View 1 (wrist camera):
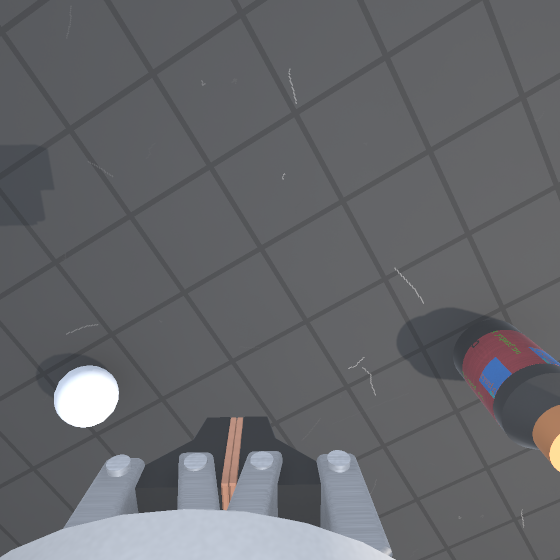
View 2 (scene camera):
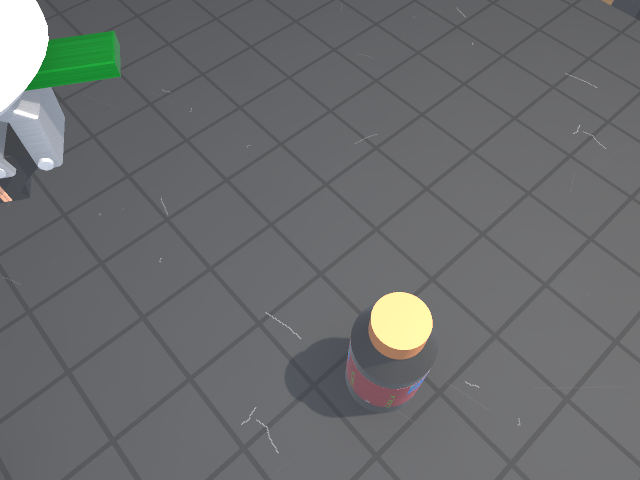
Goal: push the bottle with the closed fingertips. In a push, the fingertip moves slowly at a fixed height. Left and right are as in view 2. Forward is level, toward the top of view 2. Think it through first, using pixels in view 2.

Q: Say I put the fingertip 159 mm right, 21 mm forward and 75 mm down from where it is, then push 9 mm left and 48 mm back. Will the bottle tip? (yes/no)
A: Center of mass: [388, 355]
Path: [409, 236] to [399, 324]
The push is 84 mm up, and the edge of the base is 22 mm past the center of mass.
Tipping takes table friction over about 0.3, and most tables have more.
Answer: yes
